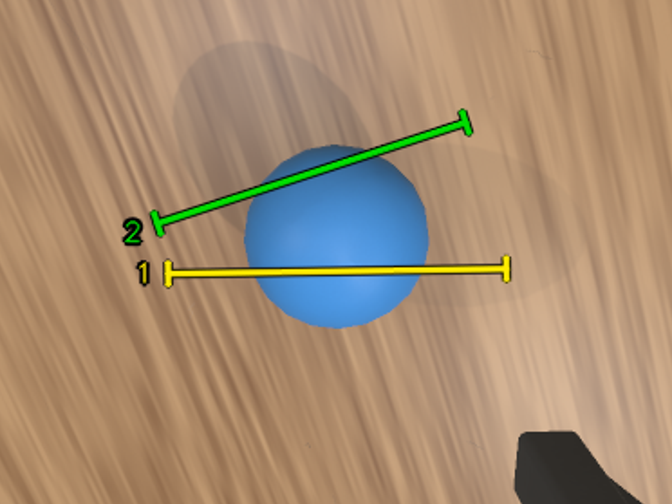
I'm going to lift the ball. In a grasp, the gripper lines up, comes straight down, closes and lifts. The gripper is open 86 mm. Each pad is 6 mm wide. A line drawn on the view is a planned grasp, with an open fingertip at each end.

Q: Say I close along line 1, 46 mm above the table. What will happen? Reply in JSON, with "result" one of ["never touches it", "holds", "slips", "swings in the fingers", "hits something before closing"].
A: {"result": "slips"}
